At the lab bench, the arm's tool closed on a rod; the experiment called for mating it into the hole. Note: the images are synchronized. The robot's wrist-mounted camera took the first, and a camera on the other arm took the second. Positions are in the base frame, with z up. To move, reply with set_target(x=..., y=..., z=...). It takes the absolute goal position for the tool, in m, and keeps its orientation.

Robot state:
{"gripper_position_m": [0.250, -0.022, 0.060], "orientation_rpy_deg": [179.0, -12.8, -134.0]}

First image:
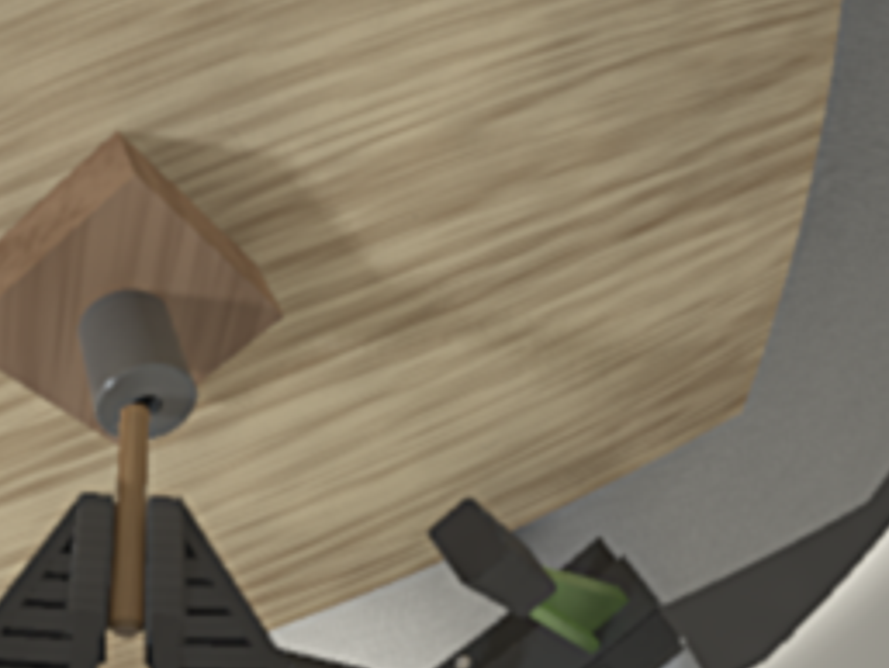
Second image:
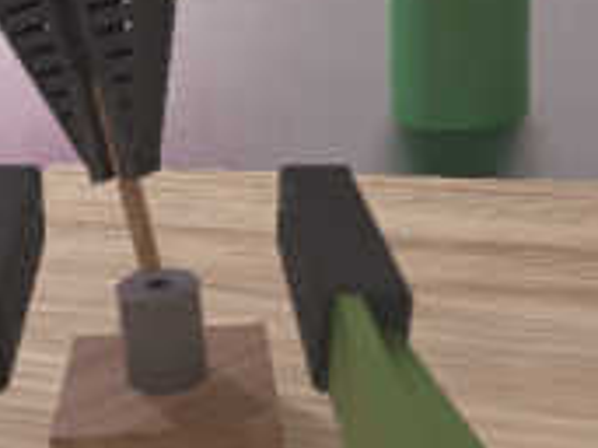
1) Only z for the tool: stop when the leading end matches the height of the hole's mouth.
set_target(x=0.250, y=-0.022, z=0.058)
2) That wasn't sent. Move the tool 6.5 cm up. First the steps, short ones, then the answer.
Now at [0.250, -0.022, 0.060]
Move by [0.000, 0.000, 0.065]
x: 0.250 + 0.000 = 0.250
y: -0.022 + 0.000 = -0.022
z: 0.060 + 0.065 = 0.125
Answer: set_target(x=0.250, y=-0.022, z=0.125)
